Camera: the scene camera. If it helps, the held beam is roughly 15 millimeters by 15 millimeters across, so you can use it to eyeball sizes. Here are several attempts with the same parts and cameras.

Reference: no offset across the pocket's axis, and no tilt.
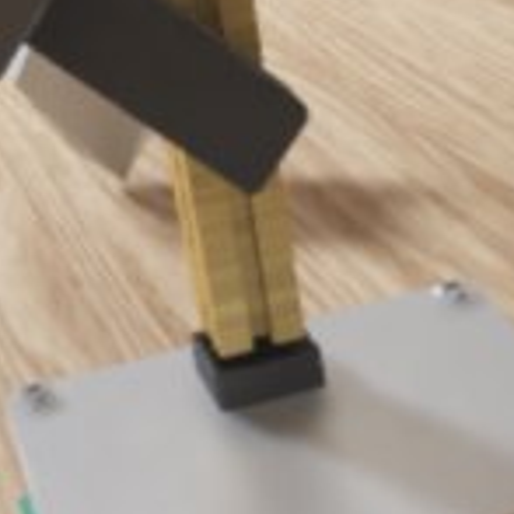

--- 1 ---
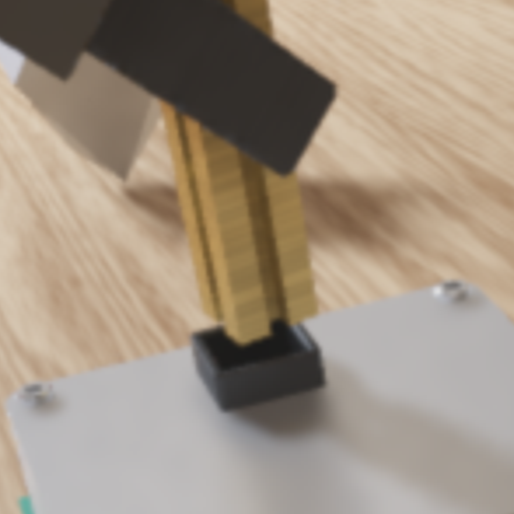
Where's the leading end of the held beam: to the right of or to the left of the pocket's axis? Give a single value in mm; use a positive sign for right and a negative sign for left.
+1.9

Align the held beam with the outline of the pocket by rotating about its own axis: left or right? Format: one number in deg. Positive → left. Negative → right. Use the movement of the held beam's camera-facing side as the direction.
+10.7

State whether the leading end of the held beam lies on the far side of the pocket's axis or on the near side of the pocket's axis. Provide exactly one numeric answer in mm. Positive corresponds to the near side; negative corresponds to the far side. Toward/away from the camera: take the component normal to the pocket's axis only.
+0.7

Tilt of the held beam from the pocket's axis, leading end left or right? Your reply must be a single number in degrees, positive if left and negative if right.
-0.8

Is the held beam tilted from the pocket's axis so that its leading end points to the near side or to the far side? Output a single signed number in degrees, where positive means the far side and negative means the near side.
+1.6

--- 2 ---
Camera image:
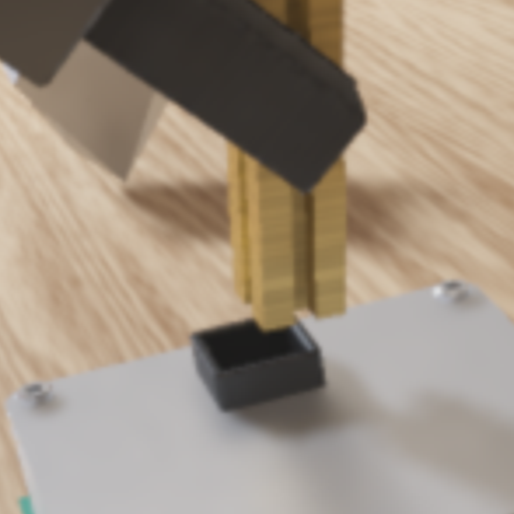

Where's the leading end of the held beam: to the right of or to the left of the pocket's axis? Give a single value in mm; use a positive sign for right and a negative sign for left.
+7.2

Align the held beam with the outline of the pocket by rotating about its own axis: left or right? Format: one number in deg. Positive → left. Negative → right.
+4.1

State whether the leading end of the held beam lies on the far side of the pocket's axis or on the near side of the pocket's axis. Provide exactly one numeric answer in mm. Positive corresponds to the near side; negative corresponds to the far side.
-1.3

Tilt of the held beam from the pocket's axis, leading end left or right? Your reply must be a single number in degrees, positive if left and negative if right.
+6.5

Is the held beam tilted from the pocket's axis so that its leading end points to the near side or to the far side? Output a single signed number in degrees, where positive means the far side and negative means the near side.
+2.9

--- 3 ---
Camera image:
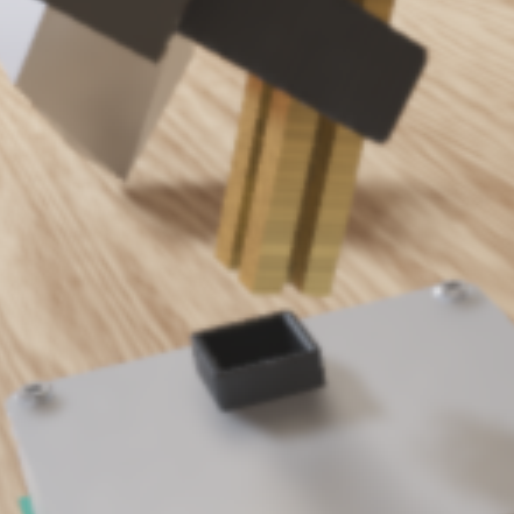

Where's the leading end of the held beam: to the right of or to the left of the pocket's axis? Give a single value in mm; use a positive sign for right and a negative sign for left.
+4.8

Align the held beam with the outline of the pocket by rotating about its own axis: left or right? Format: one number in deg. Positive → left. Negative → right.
+10.1

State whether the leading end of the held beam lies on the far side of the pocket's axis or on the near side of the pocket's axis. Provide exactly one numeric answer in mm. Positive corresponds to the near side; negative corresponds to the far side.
-0.7

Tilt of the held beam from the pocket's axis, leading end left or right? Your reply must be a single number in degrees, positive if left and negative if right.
+19.8

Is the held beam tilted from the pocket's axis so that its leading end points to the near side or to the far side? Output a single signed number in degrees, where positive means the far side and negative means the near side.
-2.0

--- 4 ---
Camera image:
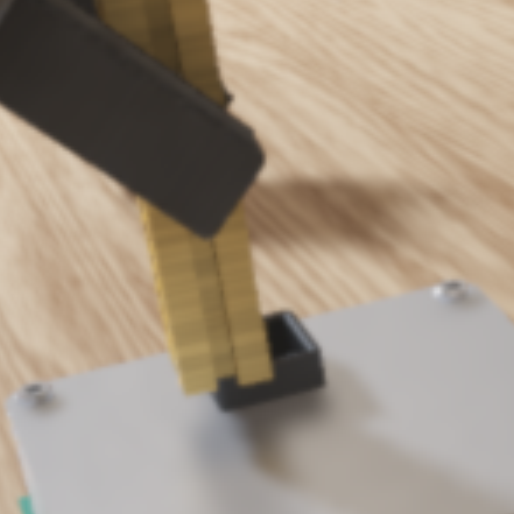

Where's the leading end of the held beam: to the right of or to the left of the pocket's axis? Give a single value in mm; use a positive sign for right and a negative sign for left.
-6.5

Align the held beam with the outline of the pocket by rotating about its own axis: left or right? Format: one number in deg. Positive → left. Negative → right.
-4.2

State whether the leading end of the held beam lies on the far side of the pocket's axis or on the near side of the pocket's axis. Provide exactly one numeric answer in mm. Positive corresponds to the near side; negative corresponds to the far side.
+8.6

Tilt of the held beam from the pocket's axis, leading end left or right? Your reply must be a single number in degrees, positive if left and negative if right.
-0.1

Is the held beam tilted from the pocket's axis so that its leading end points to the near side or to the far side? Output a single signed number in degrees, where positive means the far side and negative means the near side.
0.0
